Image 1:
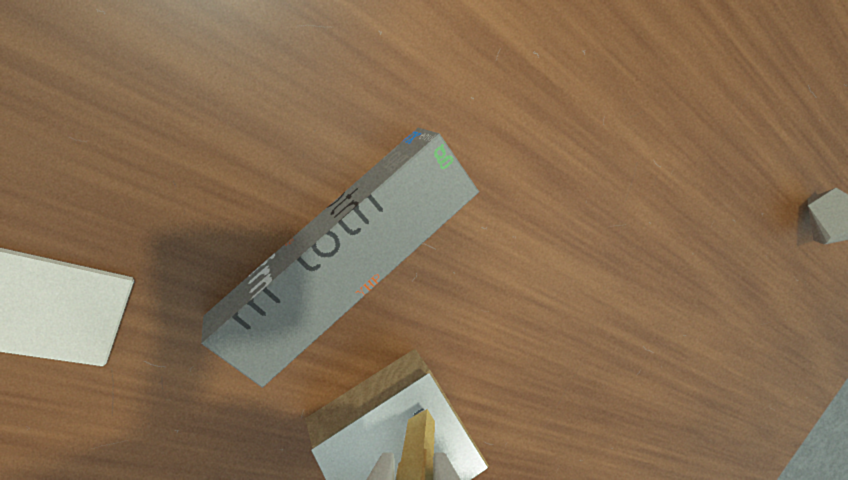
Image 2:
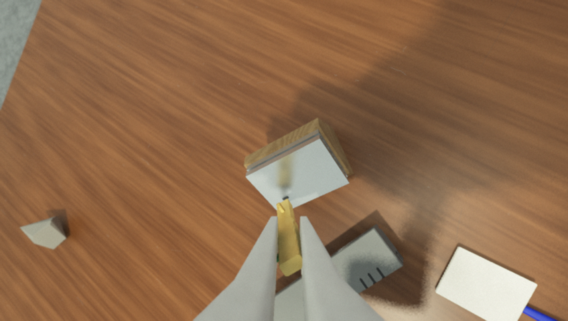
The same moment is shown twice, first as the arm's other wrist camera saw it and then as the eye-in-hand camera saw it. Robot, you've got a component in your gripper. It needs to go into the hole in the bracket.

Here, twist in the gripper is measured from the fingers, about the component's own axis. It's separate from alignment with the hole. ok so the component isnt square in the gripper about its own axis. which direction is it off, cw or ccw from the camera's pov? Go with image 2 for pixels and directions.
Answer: ccw
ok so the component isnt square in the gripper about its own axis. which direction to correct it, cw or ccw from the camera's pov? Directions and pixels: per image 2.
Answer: cw
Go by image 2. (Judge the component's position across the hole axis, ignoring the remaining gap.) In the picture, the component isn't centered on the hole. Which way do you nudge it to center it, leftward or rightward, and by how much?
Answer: Rightward, 1.0 mm
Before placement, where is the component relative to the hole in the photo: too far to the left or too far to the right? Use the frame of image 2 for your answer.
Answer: It's too far to the left.
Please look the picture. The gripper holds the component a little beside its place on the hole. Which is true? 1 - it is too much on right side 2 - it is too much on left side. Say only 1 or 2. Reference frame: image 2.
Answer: 2
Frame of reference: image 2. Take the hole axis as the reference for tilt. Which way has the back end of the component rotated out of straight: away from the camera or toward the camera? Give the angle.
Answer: Toward the camera, 23°
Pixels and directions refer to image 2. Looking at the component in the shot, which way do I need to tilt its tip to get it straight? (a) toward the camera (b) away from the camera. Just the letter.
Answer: a
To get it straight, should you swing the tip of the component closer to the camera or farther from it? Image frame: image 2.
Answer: closer
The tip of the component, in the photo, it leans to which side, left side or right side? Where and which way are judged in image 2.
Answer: left
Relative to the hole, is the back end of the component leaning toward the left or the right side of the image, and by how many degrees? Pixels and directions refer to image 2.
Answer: Toward the right side, 3 degrees
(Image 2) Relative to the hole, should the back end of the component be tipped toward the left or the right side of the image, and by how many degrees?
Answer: Toward the left side, 3 degrees
